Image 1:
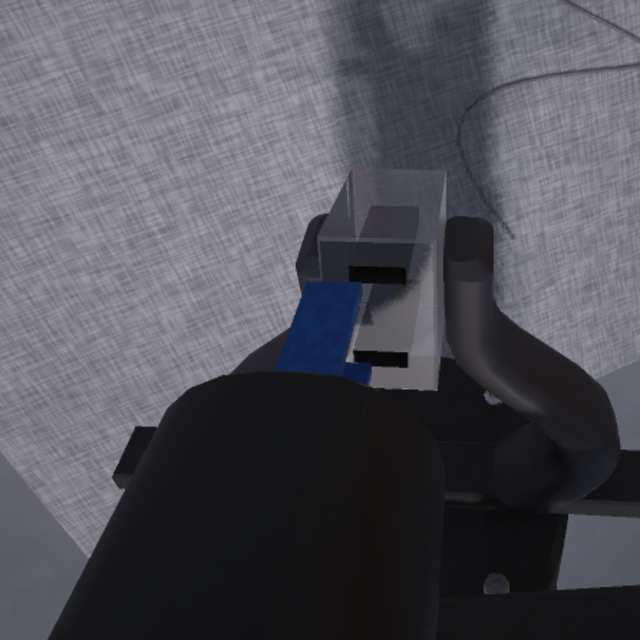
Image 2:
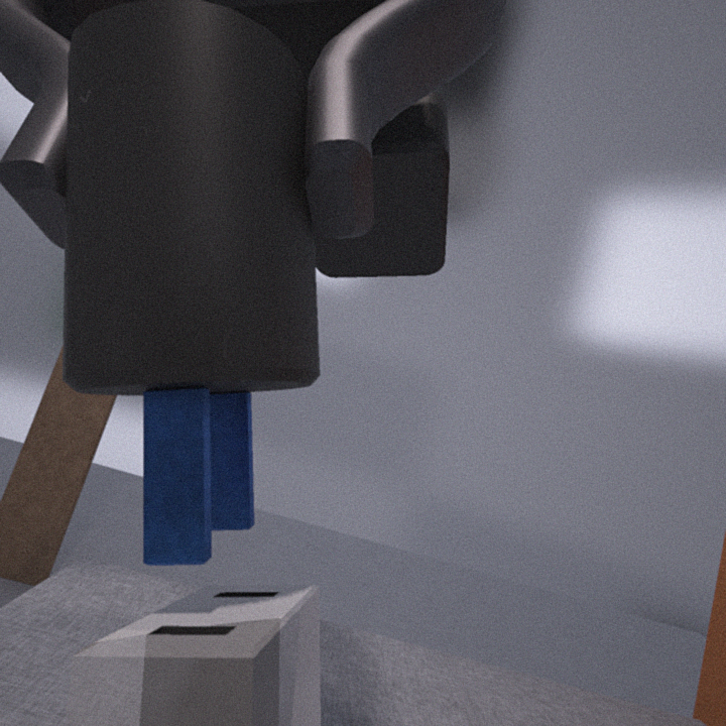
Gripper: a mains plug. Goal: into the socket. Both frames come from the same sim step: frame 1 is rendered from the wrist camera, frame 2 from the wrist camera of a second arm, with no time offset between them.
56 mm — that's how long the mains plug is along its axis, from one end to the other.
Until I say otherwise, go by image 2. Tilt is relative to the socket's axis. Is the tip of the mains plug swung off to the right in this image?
Yes.

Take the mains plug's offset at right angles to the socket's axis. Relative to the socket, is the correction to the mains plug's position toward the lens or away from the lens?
Toward the lens

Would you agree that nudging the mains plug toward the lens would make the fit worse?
No

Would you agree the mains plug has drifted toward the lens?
No

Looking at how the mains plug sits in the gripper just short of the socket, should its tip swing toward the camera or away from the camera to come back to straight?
Its tip should swing 8° toward the camera.

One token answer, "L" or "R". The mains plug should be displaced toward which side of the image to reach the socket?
R
